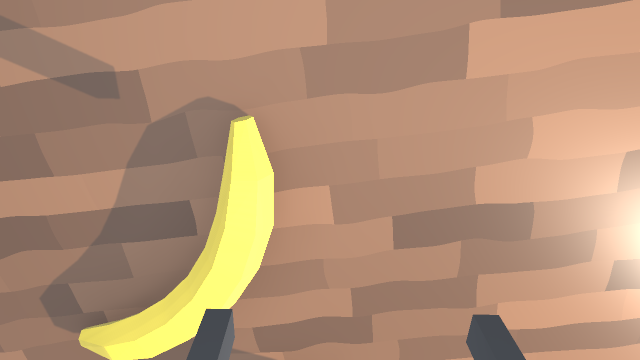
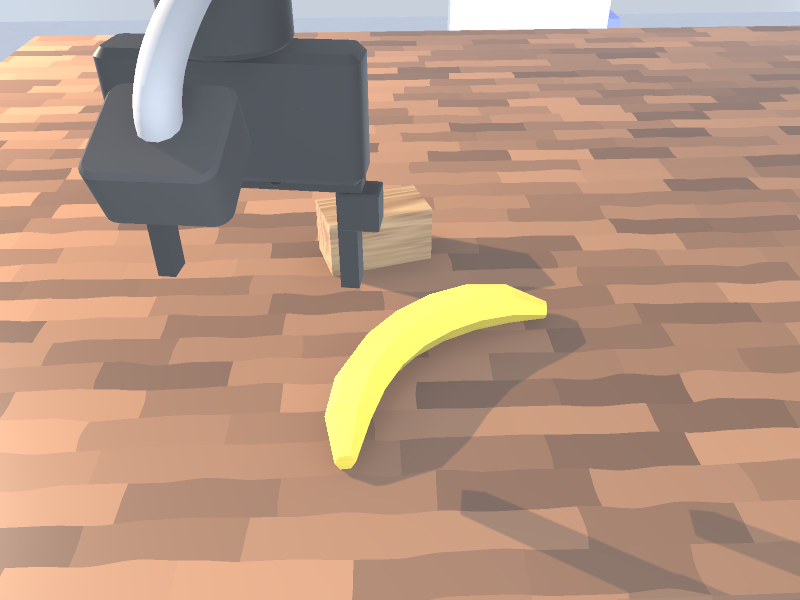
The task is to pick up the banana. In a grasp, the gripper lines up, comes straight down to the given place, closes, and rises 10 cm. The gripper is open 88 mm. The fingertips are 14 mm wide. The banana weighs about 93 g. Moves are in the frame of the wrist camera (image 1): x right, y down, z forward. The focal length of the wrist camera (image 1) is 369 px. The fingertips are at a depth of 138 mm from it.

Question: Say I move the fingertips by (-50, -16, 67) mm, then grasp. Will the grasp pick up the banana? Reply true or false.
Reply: true
